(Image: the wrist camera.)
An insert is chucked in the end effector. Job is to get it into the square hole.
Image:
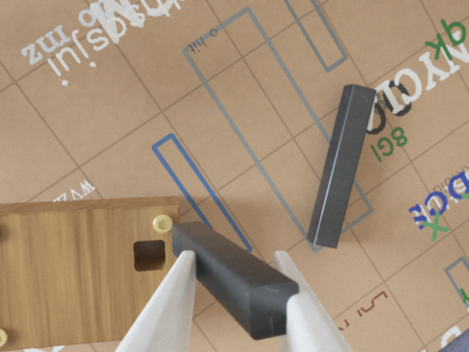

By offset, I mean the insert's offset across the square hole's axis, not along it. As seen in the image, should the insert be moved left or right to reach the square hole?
Left
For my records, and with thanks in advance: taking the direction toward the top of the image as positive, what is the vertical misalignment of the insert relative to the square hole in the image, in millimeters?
+7.8 mm
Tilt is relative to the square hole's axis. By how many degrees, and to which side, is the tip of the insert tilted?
11° to the left
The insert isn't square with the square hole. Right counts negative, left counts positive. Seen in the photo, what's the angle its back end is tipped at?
-11°
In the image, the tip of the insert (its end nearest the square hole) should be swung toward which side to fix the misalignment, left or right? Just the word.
right
